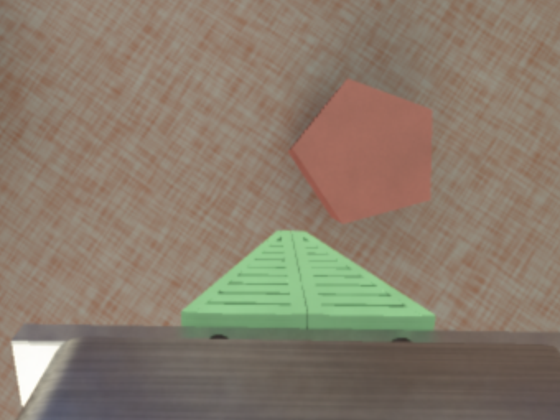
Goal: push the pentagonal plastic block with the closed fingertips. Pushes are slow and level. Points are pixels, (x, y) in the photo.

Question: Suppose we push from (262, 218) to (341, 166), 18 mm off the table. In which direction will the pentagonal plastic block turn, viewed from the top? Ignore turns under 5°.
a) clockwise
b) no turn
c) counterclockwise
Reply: b
